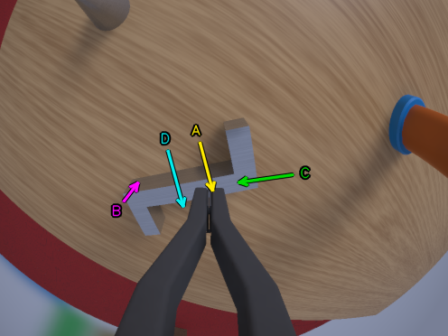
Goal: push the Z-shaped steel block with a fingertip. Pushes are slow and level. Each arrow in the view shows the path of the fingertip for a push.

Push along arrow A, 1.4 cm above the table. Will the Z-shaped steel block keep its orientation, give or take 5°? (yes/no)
no
